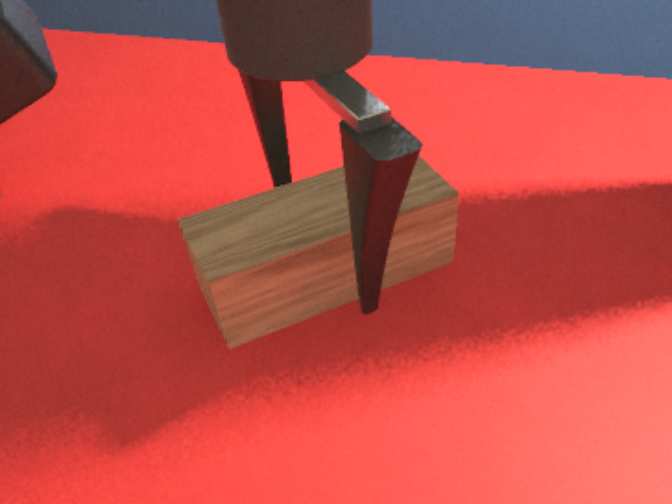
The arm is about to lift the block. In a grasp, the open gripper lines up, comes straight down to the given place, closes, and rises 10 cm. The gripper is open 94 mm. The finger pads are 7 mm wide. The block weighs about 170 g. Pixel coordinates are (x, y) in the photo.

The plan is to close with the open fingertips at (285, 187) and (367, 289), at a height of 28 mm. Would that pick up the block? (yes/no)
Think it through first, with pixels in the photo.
Way in: clear.
The fingers overlap it by 17 mm from their tips.
Width at the pads: 49 mm
Once gripped, the pads press on it head-on.
Weight: about 170 g
Center of mass: (323, 241), 2 mm horizontally from the middle of where it's gripped
The pads can hold that.
Answer: yes
